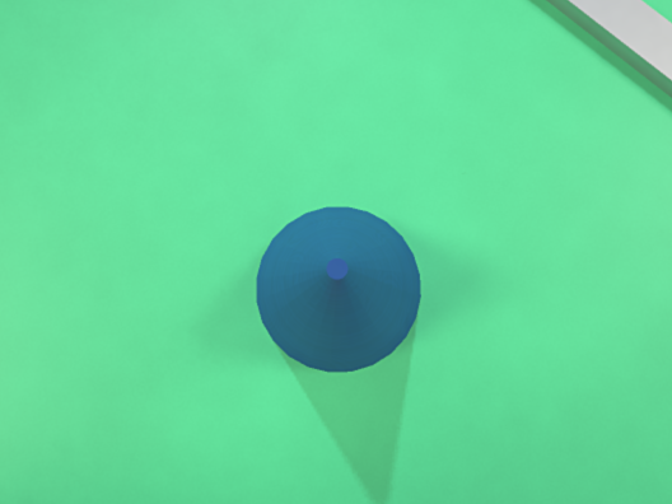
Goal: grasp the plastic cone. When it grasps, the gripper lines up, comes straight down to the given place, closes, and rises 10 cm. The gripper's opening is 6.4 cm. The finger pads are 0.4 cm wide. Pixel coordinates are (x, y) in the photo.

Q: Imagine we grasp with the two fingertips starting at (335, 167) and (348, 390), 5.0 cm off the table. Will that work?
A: Yes.
